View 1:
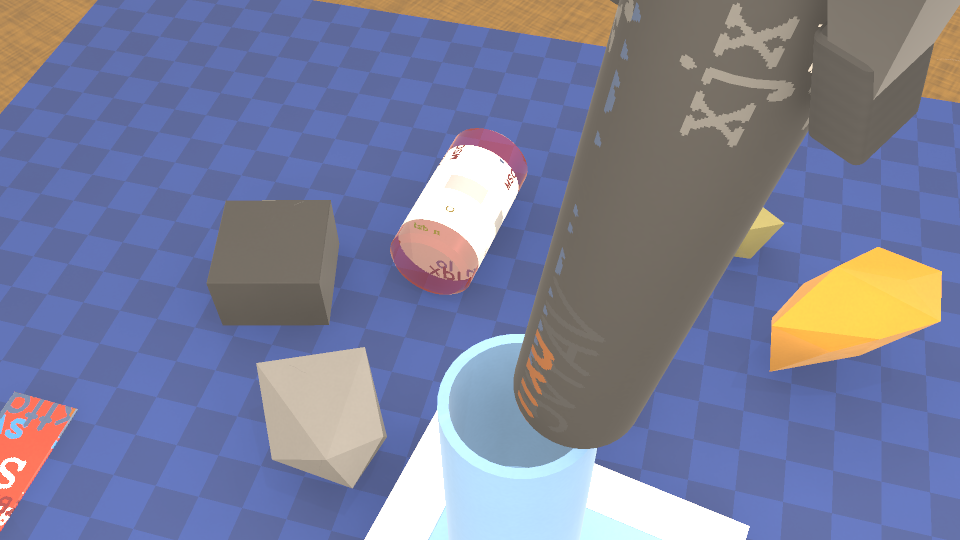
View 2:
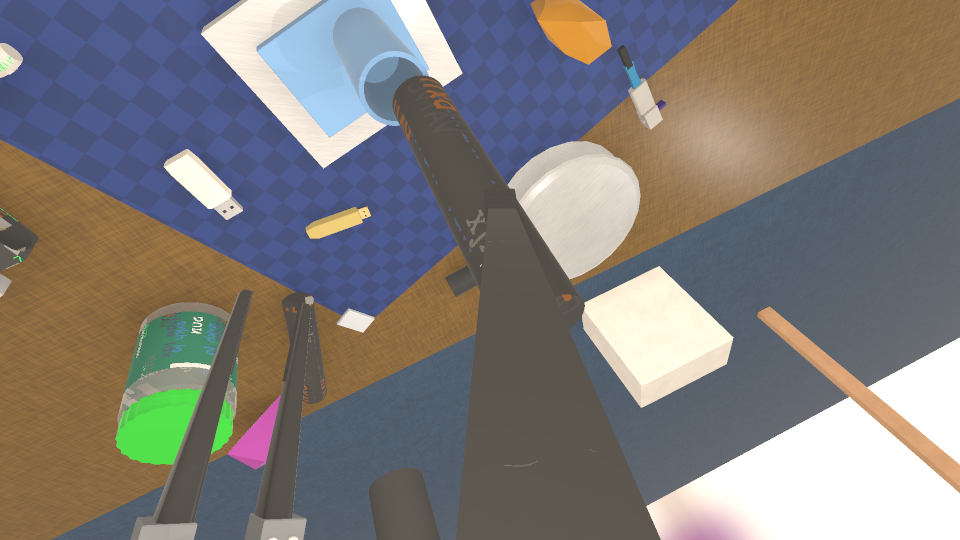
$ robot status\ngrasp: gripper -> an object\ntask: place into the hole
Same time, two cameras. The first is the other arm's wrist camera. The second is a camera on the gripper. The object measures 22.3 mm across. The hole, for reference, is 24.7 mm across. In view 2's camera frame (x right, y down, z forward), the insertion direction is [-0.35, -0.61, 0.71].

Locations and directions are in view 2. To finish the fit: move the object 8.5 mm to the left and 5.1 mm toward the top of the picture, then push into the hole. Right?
No. Tilt the object's tail end 8.5° toward the top of the picture, pivoting on its tip. Then make that move, and push it straight in.
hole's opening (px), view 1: [520, 402]
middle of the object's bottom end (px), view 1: [578, 387]
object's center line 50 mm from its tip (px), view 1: [650, 218]
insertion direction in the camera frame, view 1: [0.01, 0.62, 0.78]
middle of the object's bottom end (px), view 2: [419, 102]
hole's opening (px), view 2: [395, 90]
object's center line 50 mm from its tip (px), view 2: [461, 176]
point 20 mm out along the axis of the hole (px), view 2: [408, 108]
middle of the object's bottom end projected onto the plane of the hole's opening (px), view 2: [418, 100]
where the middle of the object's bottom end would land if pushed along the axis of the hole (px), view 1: [576, 395]

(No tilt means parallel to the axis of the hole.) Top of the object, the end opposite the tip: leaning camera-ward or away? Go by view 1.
Camera-ward

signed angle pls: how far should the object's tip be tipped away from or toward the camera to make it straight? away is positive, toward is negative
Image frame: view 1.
-5.5°

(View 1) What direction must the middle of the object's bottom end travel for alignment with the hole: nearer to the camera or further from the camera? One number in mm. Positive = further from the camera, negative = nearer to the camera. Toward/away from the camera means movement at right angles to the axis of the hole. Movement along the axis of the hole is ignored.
-2.6

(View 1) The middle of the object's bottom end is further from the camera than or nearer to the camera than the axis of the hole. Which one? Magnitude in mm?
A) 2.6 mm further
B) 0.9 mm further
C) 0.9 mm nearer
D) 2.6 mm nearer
A
